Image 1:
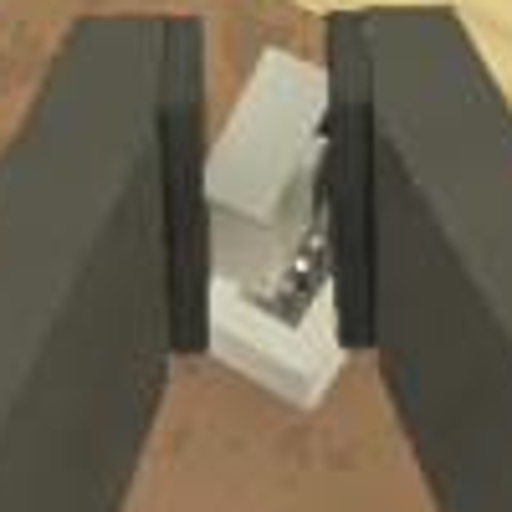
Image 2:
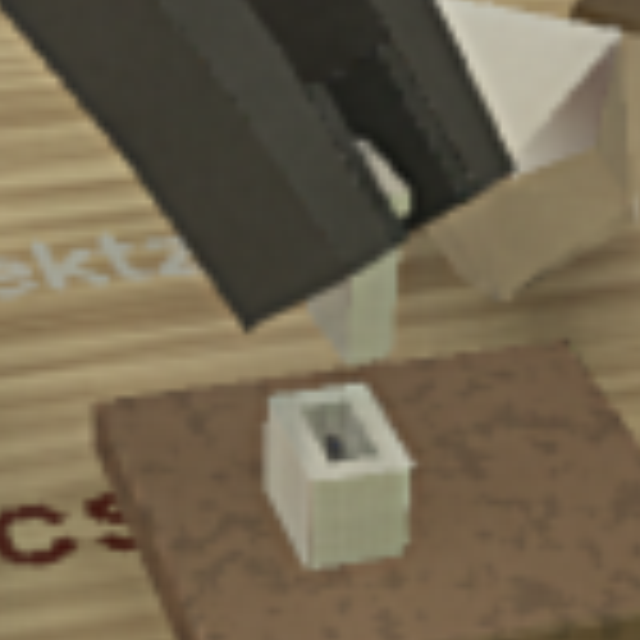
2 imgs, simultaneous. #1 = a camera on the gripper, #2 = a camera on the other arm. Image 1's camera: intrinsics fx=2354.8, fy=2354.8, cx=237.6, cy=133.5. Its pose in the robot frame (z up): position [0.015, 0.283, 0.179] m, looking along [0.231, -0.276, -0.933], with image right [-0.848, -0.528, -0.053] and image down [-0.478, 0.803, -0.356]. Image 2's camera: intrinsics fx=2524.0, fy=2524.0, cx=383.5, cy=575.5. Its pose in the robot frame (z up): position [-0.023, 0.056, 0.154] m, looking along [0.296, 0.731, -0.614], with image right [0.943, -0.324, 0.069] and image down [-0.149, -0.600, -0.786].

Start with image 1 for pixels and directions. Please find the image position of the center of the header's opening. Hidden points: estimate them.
[300, 258]
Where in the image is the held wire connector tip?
[270, 230]
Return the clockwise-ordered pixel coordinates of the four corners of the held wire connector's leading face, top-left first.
[269, 161], [328, 188], [271, 301], [211, 273]
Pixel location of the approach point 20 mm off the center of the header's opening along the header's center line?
[291, 163]
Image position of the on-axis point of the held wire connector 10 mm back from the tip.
[268, 179]
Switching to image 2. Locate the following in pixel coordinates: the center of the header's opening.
[339, 431]
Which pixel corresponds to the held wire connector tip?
[349, 336]
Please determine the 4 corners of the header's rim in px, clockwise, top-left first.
[299, 407], [348, 400], [380, 456], [329, 463]
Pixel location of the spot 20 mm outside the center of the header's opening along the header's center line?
[352, 248]
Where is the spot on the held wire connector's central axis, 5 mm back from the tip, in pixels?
[351, 291]
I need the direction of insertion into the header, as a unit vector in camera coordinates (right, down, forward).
[-0.07, 0.79, 0.61]
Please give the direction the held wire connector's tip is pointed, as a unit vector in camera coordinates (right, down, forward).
[-0.06, 0.77, 0.64]
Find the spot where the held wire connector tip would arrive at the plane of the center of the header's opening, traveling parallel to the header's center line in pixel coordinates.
[343, 419]
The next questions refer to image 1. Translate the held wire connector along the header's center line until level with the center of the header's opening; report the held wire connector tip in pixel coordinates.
[275, 272]
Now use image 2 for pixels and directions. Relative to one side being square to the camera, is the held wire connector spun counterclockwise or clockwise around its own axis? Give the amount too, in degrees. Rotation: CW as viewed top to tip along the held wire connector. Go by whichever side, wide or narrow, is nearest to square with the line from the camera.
Can't tell exactly from this view: somewhere between 18° counterclockwise and 46° counterclockwise. A closer look or another angle would help.
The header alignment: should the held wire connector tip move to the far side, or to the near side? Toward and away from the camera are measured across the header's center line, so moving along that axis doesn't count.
Near side
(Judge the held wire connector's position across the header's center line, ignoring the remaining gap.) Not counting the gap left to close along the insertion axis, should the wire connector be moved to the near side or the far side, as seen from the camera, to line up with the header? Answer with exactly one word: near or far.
near
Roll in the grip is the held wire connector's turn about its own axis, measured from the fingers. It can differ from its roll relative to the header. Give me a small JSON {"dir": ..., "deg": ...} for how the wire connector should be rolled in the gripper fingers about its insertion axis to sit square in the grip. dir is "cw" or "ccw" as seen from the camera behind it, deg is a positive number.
{"dir": "ccw", "deg": 28}
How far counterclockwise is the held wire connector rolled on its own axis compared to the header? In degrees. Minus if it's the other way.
+6
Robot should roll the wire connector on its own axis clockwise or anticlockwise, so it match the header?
clockwise
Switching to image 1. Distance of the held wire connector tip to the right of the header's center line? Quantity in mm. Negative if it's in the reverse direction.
-2
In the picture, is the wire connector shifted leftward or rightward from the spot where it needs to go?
It's shifted leftward.
